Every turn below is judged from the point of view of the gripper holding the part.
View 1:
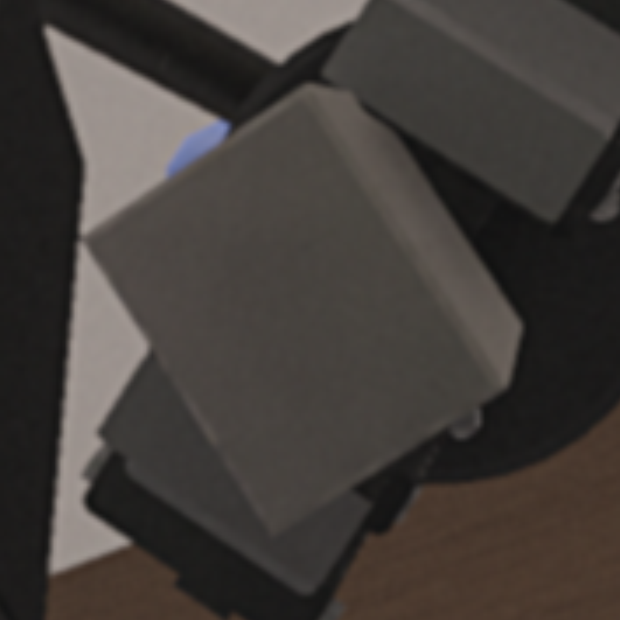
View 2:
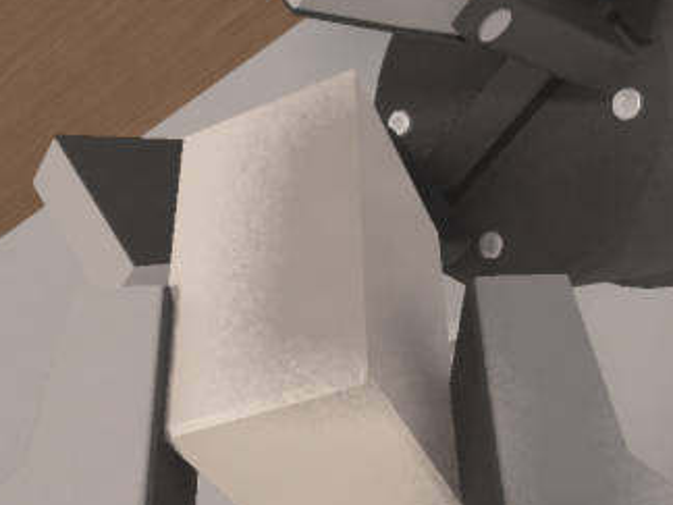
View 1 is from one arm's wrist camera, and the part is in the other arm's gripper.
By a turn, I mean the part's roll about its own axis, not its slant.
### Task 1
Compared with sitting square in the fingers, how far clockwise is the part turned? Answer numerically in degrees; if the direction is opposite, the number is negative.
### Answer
-24
